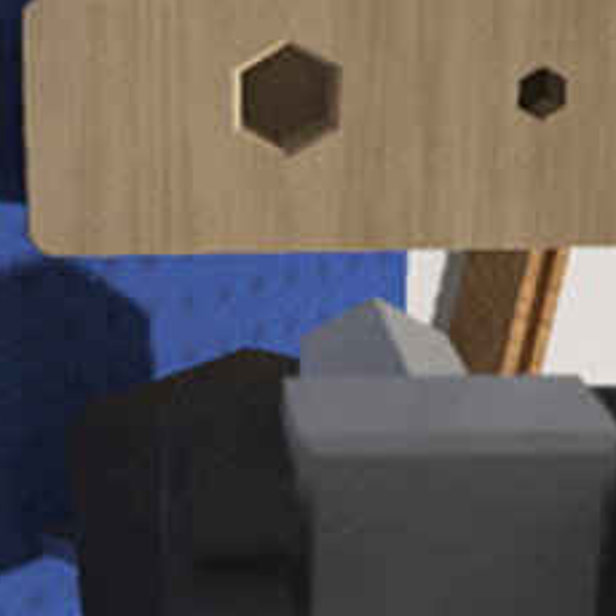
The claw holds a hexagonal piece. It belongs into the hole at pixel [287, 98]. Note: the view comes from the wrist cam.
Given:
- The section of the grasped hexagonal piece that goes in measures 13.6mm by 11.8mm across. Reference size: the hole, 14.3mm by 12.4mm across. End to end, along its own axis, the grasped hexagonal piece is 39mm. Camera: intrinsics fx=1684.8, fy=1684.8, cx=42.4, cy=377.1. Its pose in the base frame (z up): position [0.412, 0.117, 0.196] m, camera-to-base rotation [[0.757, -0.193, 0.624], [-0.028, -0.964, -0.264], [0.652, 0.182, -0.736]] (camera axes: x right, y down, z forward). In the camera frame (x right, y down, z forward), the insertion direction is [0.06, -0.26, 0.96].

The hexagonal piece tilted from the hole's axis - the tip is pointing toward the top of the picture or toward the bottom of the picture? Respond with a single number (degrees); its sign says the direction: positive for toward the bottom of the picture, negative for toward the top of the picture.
-4

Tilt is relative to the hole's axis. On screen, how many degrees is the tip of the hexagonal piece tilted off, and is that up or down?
4°, up

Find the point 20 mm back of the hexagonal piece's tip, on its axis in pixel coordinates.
x=407, y=467

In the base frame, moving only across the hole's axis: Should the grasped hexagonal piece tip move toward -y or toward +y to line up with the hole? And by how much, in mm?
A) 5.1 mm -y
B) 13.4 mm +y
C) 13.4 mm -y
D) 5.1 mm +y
B

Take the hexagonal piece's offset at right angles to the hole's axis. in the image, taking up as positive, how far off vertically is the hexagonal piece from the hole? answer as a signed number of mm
-13.4 mm

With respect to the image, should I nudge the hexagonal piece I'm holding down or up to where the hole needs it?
up

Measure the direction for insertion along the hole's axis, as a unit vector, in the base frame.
[0.70, 0.00, -0.72]

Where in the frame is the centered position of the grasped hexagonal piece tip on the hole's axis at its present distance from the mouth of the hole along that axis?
x=373, y=215

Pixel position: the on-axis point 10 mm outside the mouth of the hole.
x=293, y=107

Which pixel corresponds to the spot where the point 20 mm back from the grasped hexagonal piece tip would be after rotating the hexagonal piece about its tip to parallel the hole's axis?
x=406, y=449

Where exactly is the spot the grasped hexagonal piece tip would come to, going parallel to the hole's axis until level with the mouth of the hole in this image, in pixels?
x=287, y=199

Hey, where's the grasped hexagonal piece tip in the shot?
x=371, y=375

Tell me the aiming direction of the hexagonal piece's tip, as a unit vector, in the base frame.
[0.69, 0.07, -0.72]
